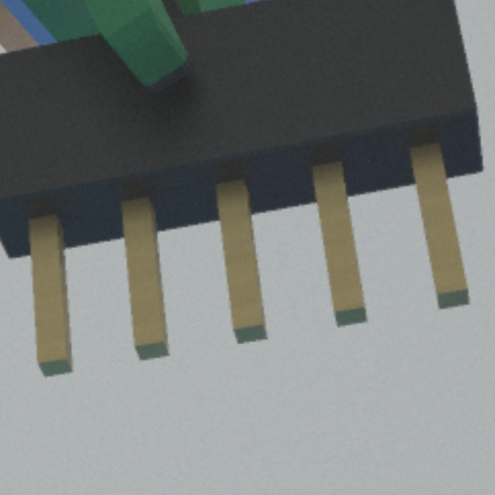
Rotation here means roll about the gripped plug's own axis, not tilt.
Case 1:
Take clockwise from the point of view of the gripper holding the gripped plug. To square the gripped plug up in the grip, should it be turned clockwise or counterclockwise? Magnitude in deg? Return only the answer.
14 deg clockwise

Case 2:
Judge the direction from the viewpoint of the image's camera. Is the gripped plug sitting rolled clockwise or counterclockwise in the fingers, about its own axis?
clockwise
